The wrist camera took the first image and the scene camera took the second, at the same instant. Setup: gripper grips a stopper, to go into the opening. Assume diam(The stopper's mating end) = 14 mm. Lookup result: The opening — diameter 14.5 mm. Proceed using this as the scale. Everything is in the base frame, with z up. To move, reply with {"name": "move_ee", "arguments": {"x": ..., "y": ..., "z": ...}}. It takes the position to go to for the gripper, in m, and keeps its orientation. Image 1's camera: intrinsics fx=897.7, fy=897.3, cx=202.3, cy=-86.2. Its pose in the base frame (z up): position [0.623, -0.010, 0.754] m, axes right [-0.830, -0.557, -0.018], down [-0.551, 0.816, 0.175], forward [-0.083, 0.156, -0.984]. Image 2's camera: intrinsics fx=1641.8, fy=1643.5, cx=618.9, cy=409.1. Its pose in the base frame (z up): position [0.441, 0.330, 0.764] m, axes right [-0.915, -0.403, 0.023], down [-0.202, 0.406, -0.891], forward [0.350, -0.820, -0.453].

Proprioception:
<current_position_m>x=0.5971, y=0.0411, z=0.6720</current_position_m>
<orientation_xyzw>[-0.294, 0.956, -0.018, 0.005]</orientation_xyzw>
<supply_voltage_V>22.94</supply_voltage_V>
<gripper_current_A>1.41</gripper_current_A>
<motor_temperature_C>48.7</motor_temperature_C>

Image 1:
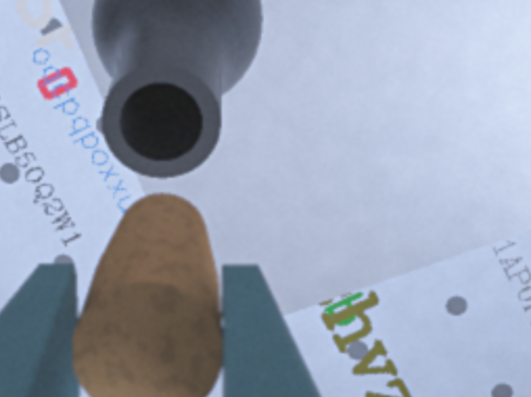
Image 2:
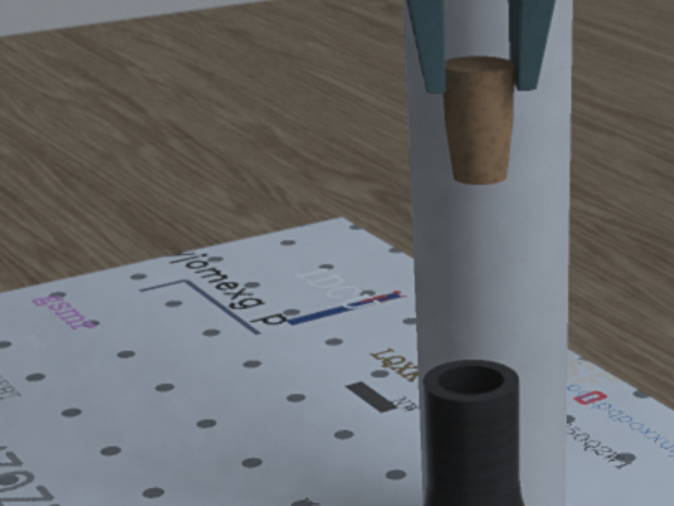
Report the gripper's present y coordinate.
0.0411 m
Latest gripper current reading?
1.41 A
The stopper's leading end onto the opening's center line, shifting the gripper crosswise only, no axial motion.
{"name": "move_ee", "arguments": {"x": 0.5973, "y": 0.0463, "z": 0.6720}}
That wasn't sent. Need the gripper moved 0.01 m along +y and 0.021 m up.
{"name": "move_ee", "arguments": {"x": 0.5971, "y": 0.0511, "z": 0.6930}}
